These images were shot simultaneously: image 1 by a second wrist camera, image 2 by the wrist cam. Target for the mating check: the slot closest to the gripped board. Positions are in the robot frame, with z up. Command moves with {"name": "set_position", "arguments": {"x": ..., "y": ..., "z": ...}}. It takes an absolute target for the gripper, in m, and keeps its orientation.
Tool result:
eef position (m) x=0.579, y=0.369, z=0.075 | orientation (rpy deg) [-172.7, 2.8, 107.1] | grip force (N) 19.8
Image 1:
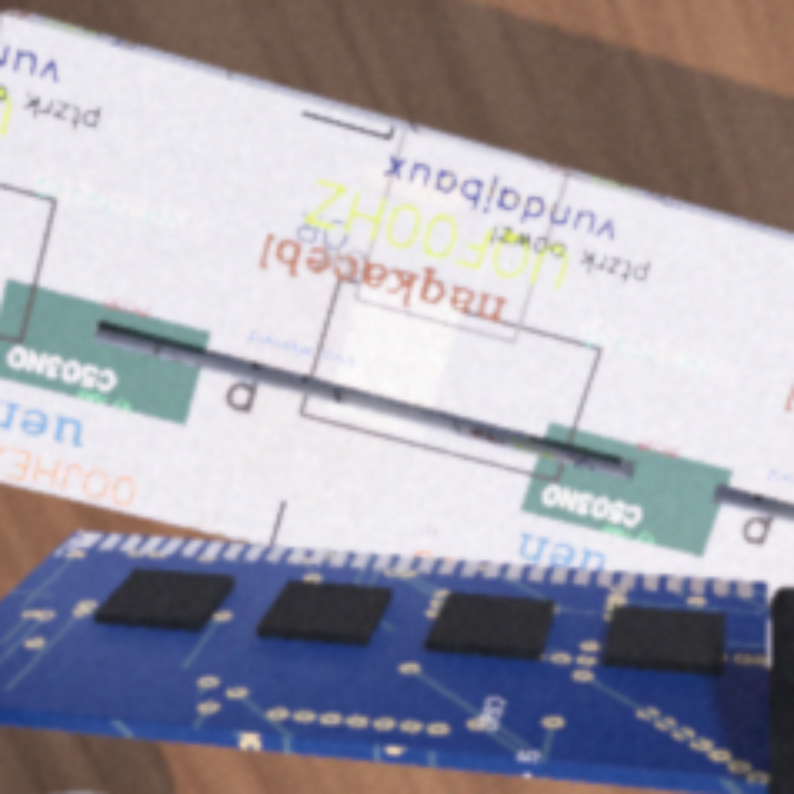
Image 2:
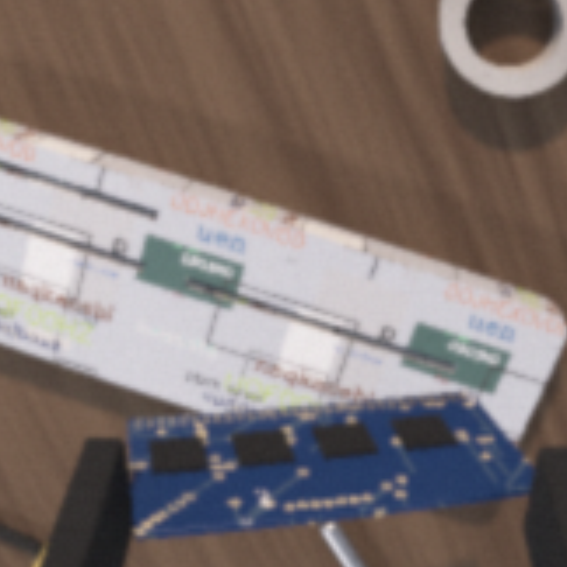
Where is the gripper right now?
x=0.579, y=0.369, z=0.075
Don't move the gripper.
{"name": "set_position", "arguments": {"x": 0.579, "y": 0.369, "z": 0.075}}
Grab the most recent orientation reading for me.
[-172.7, 2.8, 107.1]
